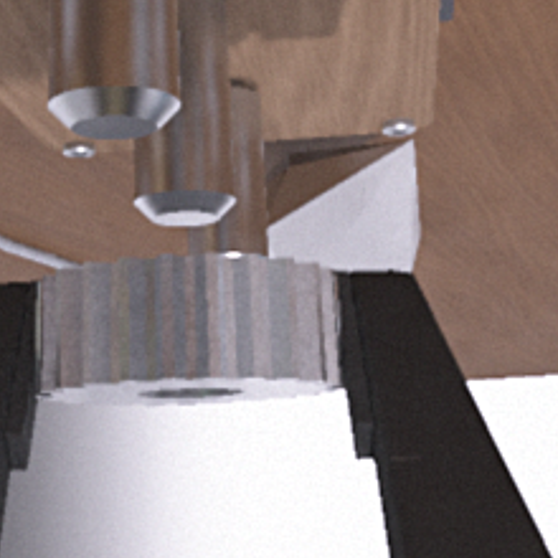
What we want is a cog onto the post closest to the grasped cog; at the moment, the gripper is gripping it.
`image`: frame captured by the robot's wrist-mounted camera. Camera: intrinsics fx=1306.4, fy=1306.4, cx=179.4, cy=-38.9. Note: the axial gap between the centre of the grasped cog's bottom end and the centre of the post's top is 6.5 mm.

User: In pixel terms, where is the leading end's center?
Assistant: (187, 281)
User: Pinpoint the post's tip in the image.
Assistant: (185, 219)
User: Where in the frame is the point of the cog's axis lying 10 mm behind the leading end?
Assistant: (189, 380)
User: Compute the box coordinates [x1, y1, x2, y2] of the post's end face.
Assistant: [152, 212, 218, 226]
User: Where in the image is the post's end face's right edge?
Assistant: (218, 218)
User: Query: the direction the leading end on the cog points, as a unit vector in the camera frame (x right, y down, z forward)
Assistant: [-0.03, -0.92, 0.39]
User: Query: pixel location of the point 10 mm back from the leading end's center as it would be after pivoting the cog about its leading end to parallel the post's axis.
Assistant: (189, 380)
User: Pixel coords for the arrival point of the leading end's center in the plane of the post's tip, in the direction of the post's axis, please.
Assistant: (185, 219)
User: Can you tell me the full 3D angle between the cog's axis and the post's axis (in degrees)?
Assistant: 0 deg
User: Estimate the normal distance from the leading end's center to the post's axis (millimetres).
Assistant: 0.0 mm
